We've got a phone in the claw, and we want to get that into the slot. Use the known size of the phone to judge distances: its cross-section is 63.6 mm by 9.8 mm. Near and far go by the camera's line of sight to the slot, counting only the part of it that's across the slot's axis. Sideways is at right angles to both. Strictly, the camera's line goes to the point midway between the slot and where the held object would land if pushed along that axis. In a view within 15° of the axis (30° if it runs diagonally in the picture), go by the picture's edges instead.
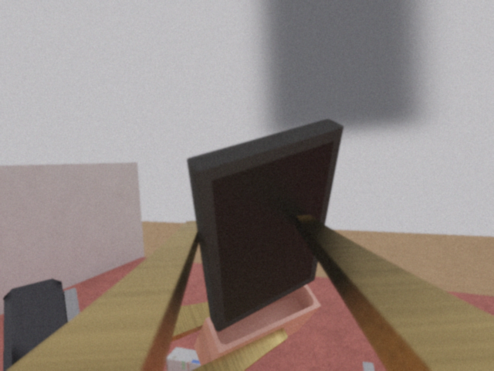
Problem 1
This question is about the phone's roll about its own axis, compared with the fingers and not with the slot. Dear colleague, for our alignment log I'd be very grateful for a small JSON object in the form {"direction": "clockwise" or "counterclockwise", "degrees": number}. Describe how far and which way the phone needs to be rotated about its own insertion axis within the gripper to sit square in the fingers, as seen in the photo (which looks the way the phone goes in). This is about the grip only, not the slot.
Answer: {"direction": "clockwise", "degrees": 26}

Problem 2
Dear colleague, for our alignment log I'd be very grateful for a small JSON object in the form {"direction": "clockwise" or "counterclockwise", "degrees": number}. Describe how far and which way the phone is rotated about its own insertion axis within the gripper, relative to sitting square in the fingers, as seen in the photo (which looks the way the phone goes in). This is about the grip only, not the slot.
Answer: {"direction": "counterclockwise", "degrees": 26}

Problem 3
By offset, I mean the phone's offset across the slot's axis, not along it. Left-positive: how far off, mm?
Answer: 5.5 mm

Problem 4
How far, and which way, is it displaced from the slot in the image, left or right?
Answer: 5.5 mm left

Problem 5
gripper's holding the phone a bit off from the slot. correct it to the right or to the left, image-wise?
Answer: to the right

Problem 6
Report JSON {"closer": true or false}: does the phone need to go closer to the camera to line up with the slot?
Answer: {"closer": false}

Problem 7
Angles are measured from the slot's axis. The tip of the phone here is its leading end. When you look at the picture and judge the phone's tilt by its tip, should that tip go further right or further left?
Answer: The tip should go further left.
